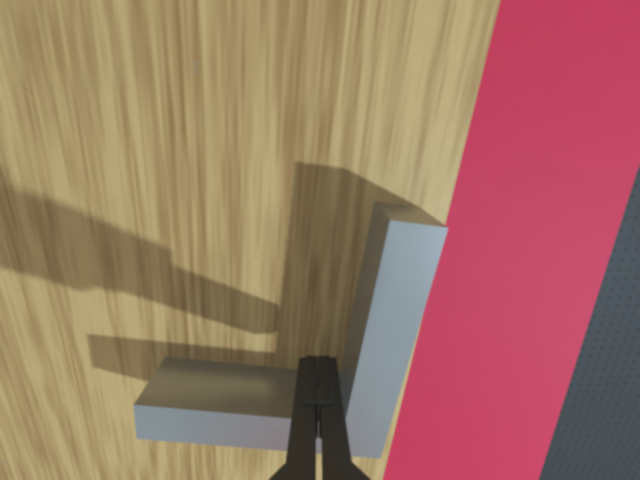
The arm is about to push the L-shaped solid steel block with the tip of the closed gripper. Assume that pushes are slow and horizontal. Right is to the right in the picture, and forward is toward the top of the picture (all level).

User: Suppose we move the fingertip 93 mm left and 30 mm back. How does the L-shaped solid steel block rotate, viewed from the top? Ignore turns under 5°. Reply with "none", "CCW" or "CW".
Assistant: CCW

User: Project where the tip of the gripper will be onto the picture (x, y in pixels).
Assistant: [141, 418]
